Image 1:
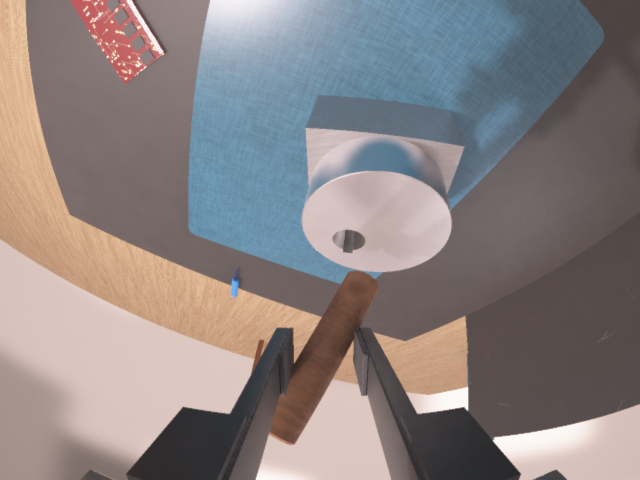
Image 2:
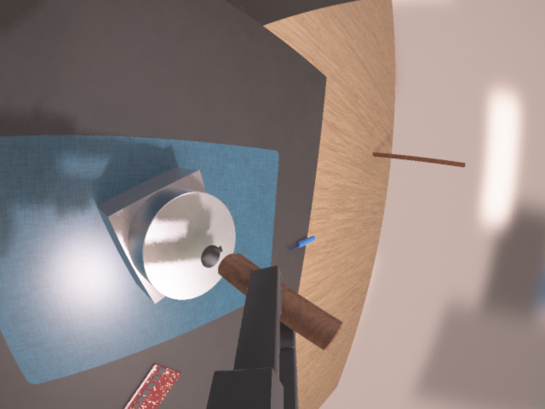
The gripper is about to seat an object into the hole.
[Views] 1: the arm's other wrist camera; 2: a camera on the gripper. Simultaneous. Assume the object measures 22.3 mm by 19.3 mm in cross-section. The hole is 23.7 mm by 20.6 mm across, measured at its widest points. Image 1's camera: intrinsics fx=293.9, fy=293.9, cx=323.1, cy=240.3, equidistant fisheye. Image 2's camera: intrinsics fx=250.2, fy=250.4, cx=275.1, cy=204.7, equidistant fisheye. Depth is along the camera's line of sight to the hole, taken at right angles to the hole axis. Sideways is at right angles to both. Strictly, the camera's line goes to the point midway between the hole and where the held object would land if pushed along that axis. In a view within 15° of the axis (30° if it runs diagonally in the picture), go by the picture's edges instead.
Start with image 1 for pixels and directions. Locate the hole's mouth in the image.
x=348, y=240
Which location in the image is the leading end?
x=363, y=280
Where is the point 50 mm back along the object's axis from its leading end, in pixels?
x=319, y=361
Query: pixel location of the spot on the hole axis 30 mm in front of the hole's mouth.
x=344, y=282
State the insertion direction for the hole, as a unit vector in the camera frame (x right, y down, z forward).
[0.14, -0.78, 0.60]
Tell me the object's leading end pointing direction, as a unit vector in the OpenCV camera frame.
[0.47, -0.70, 0.53]
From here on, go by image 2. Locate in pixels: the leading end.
x=226, y=263
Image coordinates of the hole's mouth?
x=210, y=256
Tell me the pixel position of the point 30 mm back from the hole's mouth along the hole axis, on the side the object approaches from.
x=234, y=268
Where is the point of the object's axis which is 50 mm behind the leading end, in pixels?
x=281, y=304
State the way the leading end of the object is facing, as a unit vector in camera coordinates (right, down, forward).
[-0.79, -0.45, 0.41]
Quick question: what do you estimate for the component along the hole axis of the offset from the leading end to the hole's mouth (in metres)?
0.0315 m
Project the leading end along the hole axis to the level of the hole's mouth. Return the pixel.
x=201, y=250
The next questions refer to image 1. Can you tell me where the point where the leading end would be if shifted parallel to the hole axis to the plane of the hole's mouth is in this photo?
x=366, y=235
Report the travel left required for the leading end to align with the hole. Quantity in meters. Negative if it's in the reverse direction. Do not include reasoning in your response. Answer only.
0.0106
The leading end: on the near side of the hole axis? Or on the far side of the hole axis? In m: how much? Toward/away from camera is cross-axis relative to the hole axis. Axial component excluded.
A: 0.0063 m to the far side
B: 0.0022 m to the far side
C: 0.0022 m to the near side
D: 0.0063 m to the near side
D
